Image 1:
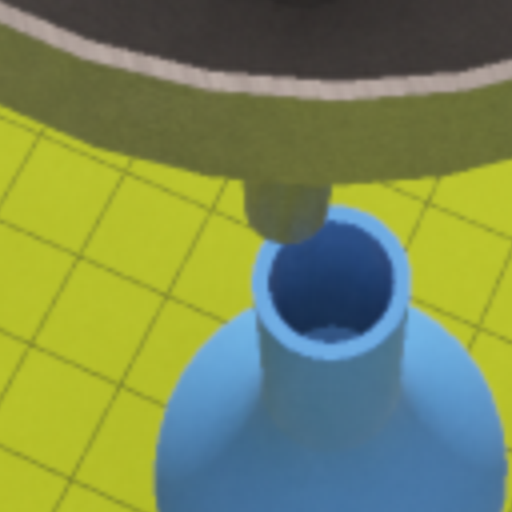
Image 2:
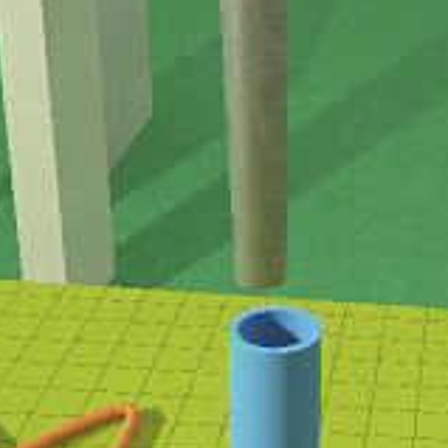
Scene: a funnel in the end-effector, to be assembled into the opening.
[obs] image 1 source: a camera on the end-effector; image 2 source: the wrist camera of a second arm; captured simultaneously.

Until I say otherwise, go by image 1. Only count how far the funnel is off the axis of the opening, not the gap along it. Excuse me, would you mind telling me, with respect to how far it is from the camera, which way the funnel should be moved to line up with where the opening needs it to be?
Nearer the camera

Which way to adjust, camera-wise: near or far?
Near.

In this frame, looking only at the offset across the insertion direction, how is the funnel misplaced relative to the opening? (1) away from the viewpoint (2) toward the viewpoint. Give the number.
1

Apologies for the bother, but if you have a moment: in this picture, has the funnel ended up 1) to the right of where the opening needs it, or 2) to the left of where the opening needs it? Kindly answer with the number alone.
2

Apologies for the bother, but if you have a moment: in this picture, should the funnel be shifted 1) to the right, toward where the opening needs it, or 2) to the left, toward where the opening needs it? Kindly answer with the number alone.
1

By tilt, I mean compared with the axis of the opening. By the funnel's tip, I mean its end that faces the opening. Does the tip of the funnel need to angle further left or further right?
Further right
